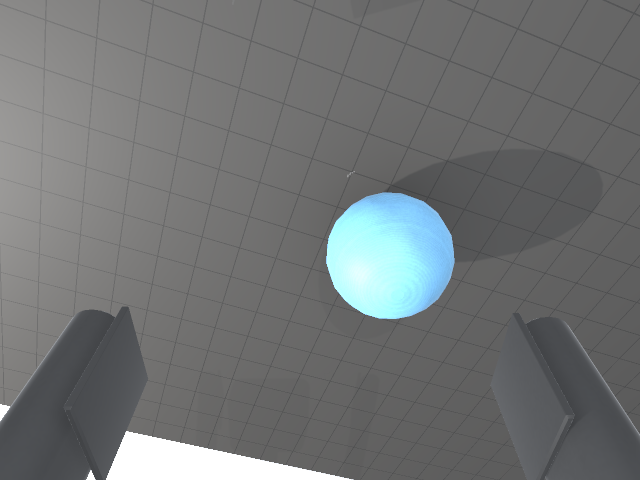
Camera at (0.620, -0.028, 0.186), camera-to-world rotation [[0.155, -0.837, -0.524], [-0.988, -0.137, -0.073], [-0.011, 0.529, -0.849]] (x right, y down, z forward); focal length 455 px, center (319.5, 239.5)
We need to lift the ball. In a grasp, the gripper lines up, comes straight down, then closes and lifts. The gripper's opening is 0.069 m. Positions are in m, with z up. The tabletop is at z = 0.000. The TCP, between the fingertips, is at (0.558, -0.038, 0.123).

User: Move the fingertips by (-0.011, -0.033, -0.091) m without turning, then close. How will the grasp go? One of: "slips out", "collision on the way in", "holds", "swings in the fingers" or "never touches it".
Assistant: slips out
